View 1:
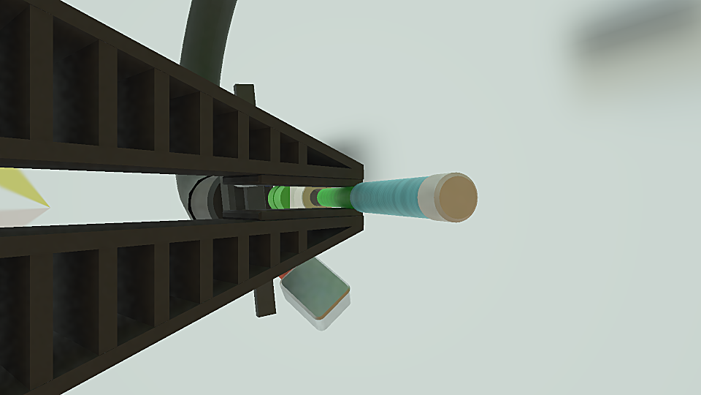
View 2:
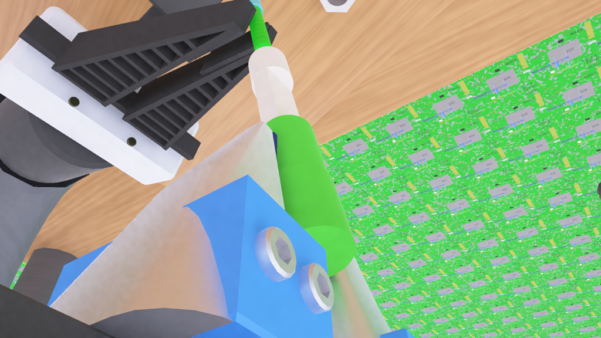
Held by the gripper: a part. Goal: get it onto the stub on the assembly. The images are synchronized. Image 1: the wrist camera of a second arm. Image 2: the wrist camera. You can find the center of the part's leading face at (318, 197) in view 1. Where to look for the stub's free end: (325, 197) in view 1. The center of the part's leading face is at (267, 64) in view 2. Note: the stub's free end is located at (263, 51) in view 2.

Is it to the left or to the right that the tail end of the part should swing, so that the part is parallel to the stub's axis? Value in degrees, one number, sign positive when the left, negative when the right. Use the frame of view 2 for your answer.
0

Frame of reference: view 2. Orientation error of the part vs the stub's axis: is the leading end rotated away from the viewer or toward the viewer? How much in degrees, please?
0°
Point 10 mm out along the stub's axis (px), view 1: (318, 197)
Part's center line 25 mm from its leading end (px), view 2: (277, 104)
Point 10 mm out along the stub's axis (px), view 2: (267, 64)
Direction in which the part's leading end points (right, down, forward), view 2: [-0.17, -0.62, 0.77]
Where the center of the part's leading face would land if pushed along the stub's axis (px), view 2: (264, 51)
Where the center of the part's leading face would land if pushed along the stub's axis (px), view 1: (326, 197)
